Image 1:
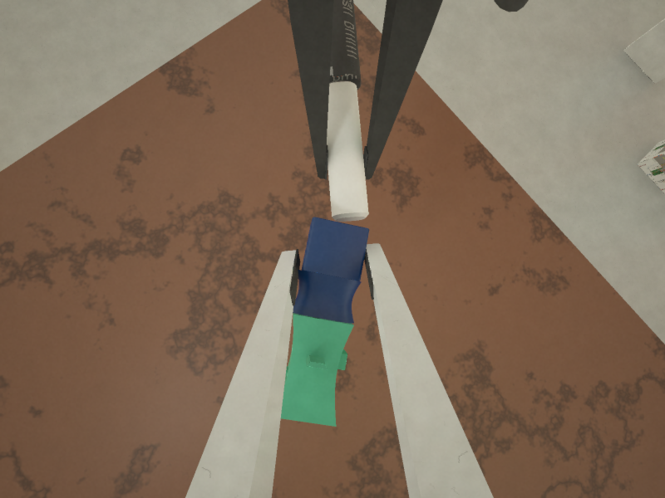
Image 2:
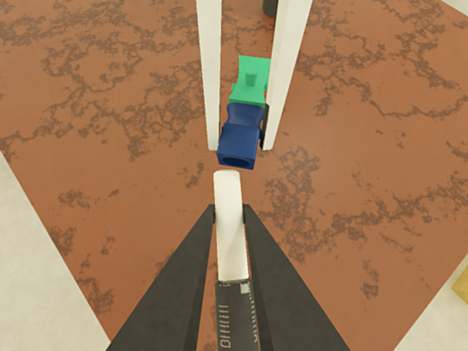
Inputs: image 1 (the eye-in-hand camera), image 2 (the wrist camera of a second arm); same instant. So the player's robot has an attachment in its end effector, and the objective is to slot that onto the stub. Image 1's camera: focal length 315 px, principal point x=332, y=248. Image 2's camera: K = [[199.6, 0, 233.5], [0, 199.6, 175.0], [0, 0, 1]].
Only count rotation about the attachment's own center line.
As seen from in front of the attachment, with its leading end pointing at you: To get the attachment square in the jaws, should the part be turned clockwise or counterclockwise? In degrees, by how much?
Clockwise, 9 degrees
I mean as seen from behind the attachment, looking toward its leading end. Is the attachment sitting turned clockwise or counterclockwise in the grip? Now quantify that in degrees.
Clockwise, 9 degrees
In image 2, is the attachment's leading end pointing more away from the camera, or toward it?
Toward
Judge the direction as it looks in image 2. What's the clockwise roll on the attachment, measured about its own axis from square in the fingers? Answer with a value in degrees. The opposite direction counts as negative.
-9
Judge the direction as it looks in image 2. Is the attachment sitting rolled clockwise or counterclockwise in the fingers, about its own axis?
Counterclockwise
